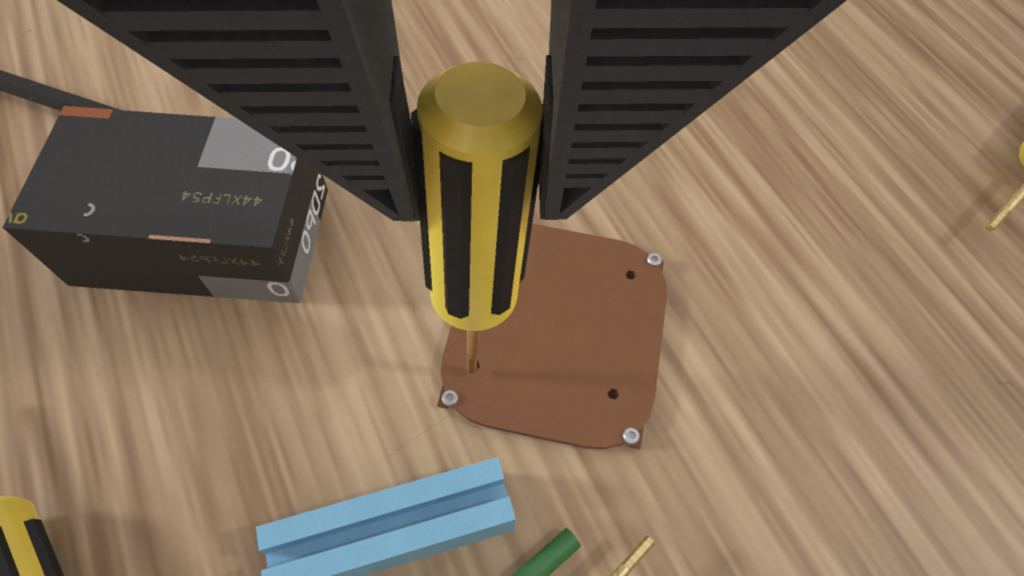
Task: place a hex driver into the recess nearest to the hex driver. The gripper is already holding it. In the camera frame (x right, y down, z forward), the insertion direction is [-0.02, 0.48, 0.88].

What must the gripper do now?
Swing the hex driver's top 3 degrees left and 2 degrees closer to the camera, pivoting on its bottom. Twist it 13 degrees clockwise, as seen from its top. Shift the hex driver 0.8 mm right and 2.4 mm farther from the camera. Then push it straight in.
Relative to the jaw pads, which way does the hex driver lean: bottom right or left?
left
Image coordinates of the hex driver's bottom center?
[471, 369]
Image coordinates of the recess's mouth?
[474, 365]
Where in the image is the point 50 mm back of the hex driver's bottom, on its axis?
[474, 279]
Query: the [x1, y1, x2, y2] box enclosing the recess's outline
[468, 360, 479, 370]
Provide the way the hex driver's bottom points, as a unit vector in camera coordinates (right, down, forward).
[-0.07, 0.51, 0.85]
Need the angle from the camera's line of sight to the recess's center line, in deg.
22 degrees
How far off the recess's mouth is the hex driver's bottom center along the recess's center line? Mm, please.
3.2 mm
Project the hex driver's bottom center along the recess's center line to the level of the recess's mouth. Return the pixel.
[471, 373]
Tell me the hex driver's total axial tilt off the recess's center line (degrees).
4 degrees
